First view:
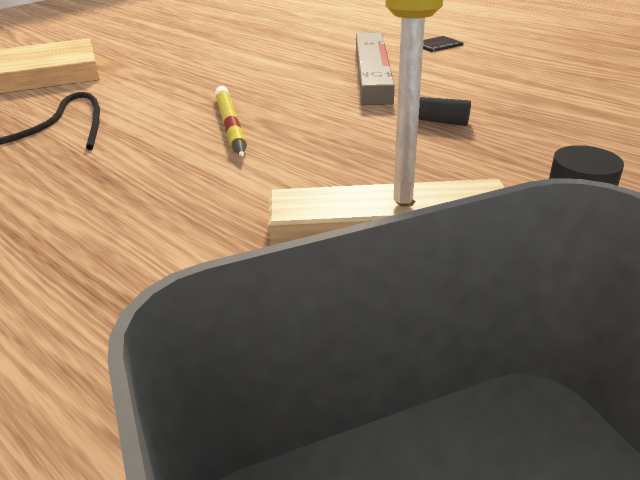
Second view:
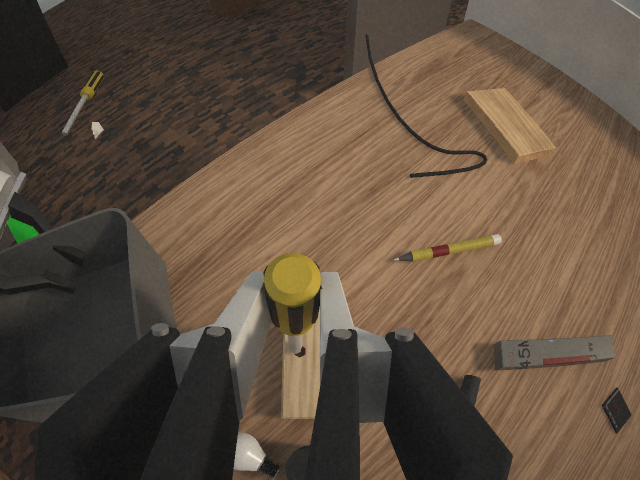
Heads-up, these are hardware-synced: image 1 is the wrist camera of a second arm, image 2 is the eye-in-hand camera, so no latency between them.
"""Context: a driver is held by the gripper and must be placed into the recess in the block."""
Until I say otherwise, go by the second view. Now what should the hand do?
Swing the driver's upper end 3° to the left, pivoting on its leading end. Shift the driver 2.4 mm to the right and 1.5 mm toward the bottom of the picture. Then slide it straight in.

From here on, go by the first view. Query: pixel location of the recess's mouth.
(405, 201)

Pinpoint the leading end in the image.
(403, 200)

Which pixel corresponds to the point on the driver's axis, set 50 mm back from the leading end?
(409, 76)

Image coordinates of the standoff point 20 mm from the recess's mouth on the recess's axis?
(408, 157)

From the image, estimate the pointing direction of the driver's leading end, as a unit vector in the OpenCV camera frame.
[0.03, 0.85, 0.52]

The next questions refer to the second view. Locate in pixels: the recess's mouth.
(299, 351)

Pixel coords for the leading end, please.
(295, 348)

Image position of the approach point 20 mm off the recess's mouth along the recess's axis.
(297, 344)

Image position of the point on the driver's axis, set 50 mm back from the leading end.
(294, 328)

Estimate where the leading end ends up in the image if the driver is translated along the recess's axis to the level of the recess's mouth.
(296, 348)

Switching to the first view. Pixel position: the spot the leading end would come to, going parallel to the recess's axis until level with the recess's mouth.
(402, 204)

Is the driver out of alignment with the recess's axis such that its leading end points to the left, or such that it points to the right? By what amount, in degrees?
right, 1°
